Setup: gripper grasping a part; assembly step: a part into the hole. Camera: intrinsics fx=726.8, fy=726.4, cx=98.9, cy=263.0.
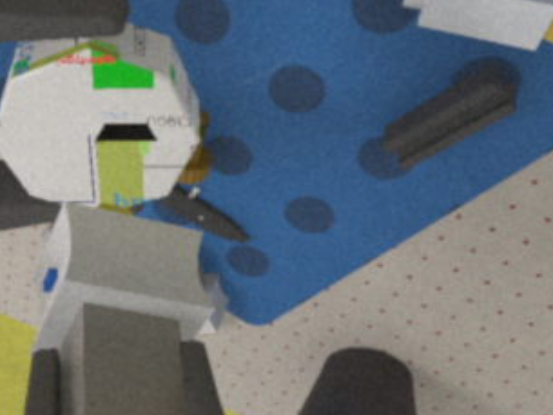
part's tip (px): [112, 209]
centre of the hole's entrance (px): [126, 132]
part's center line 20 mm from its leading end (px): [116, 281]
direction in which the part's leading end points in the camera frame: [-0.02, -0.75, 0.66]
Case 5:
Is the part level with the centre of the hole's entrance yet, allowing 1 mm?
no
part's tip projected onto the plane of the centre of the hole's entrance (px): [116, 148]
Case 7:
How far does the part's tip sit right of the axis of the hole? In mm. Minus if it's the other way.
-1.9
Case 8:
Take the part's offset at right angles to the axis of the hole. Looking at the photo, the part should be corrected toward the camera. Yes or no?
Yes
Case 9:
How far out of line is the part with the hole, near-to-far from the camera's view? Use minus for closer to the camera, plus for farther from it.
+4.7 mm
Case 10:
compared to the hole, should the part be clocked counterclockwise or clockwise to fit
counterclockwise
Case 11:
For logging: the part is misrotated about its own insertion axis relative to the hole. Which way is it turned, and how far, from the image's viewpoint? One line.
clockwise 22 degrees
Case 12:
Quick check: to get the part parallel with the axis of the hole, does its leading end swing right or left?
right
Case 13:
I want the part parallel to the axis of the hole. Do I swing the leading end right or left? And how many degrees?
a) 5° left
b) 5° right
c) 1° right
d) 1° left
b
